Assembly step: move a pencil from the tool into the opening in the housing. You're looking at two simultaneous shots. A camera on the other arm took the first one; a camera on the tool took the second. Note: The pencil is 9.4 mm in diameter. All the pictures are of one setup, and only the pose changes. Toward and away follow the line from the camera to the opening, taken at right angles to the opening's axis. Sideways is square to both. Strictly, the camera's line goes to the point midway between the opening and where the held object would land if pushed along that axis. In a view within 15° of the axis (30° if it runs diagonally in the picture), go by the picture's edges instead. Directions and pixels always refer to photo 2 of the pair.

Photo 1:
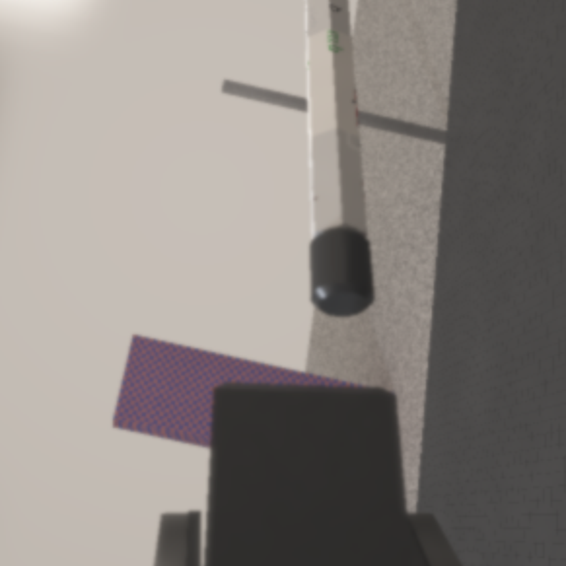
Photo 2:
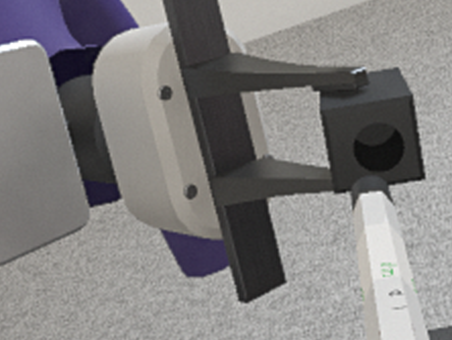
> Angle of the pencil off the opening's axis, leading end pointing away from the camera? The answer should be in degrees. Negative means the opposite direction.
0.0

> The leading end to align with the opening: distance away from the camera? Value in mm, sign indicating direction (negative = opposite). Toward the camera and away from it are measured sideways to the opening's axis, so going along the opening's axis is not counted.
-5.8
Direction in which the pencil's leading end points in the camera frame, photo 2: [0.01, -0.21, 0.98]
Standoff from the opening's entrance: 15.9 mm

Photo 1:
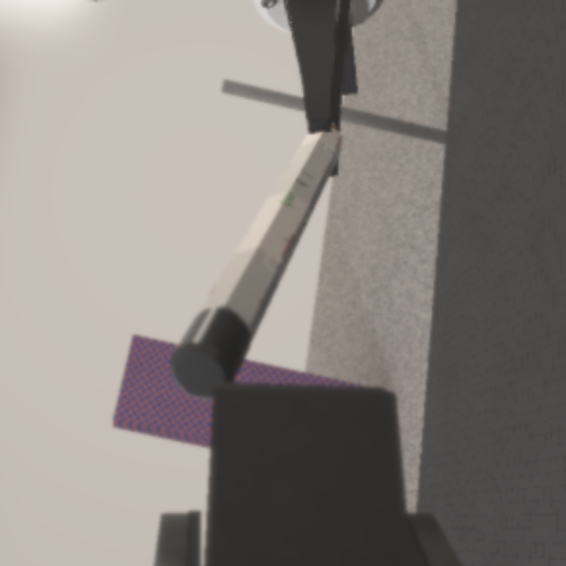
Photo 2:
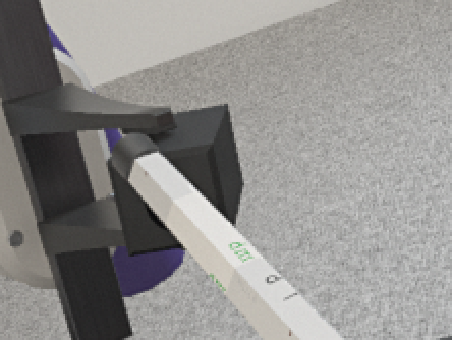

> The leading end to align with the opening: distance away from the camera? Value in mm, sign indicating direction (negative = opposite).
+6.9
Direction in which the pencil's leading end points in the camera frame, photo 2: [-0.52, -0.33, 0.79]
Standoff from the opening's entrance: 3.3 mm

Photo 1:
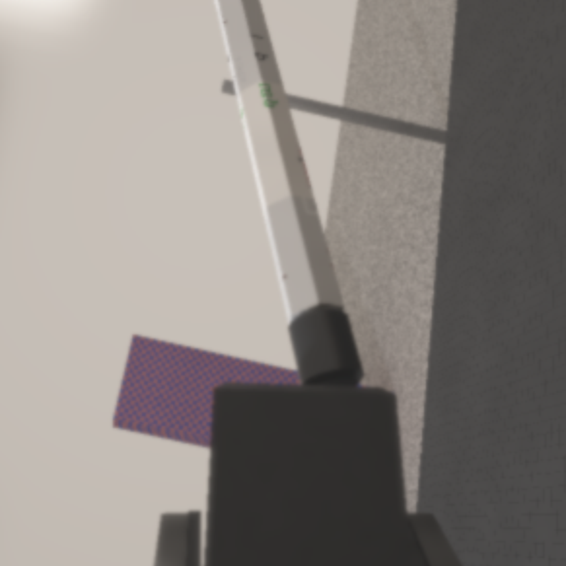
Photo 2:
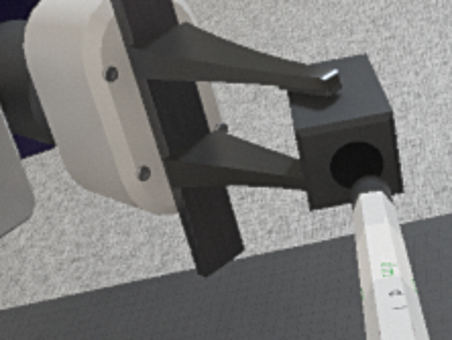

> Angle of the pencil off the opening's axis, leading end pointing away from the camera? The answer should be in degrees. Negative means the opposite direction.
+12.3

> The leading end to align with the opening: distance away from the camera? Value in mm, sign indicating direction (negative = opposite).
-5.0
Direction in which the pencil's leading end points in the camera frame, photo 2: [0.01, -0.21, 0.98]
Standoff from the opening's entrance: 5.6 mm

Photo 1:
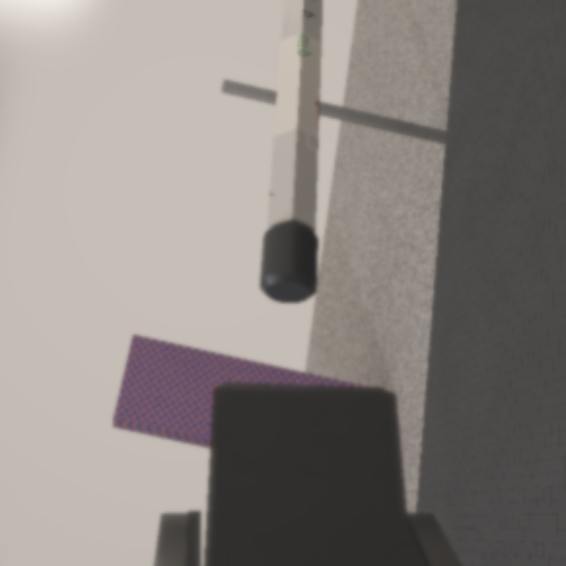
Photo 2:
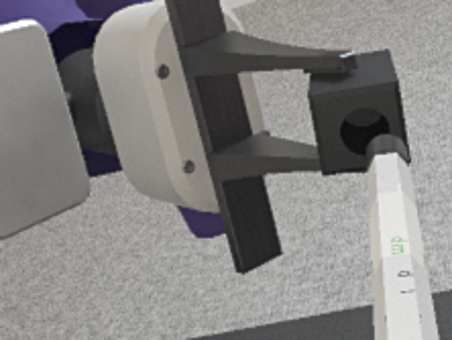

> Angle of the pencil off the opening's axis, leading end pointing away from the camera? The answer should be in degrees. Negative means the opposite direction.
-3.0

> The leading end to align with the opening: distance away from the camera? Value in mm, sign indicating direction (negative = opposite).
+1.7
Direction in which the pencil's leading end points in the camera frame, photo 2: [0.05, -0.32, 0.95]
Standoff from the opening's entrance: 22.6 mm

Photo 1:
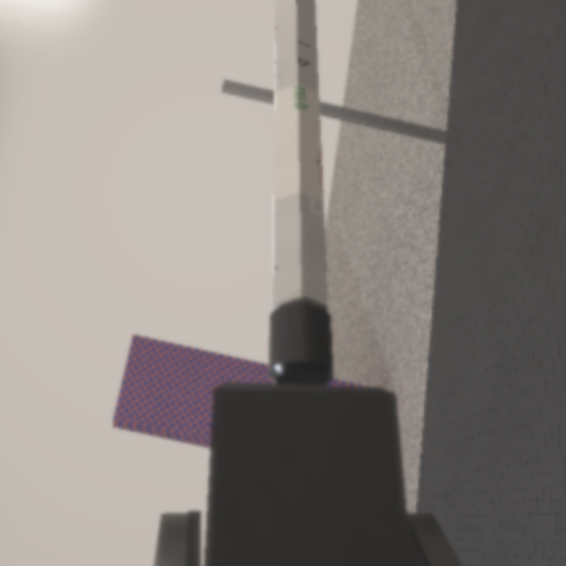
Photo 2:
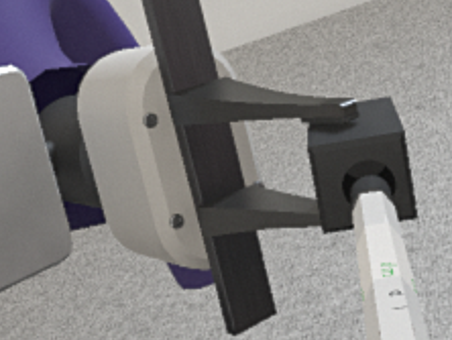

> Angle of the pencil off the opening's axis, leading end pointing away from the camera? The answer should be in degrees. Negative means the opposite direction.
0.0

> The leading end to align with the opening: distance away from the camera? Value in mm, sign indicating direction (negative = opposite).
0.0
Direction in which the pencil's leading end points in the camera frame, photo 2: [0.01, -0.21, 0.98]
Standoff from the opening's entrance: 5.6 mm
